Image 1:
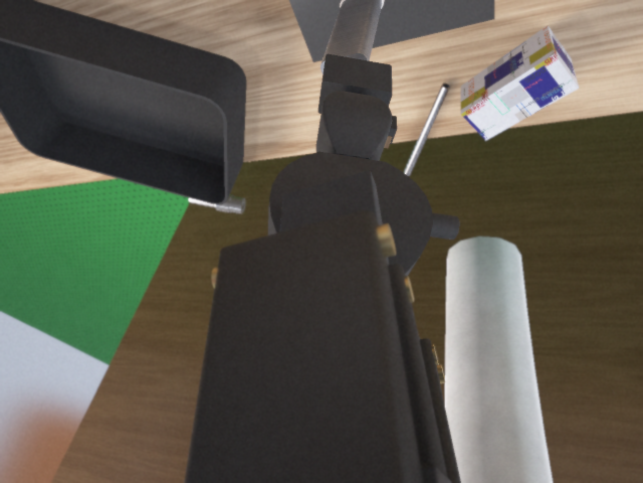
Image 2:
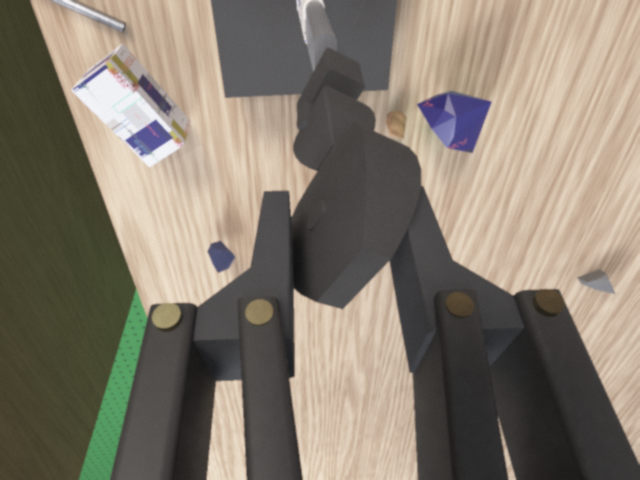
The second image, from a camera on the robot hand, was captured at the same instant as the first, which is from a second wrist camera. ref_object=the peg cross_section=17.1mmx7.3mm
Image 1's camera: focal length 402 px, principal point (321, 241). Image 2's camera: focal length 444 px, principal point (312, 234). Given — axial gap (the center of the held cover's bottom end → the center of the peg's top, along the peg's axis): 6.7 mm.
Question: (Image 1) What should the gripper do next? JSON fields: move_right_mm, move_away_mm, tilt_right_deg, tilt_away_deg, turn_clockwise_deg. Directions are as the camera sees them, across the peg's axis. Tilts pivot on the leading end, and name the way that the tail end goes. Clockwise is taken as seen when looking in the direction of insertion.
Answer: {"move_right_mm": -4.7, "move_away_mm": 2.4, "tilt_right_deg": -6, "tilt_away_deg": 1, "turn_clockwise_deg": -28}
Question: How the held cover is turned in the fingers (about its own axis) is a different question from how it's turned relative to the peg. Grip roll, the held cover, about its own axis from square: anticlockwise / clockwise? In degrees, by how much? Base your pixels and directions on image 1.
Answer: 28° clockwise
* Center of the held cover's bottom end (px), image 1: (355, 75)
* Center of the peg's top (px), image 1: (343, 66)
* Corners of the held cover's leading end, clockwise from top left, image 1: (326, 53), (392, 64), (382, 95), (321, 85)
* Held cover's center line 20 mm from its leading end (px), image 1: (353, 113)
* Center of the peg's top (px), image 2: (325, 61)
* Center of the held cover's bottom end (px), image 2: (326, 84)
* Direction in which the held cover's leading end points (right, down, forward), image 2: [-0.04, -0.72, 0.69]
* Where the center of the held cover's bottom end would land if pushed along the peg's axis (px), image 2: (324, 76)
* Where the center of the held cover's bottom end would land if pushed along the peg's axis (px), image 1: (358, 64)
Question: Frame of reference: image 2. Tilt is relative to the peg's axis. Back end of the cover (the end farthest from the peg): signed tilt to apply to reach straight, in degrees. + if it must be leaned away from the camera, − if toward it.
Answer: -5°
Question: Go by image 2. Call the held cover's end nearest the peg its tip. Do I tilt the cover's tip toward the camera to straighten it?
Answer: No.
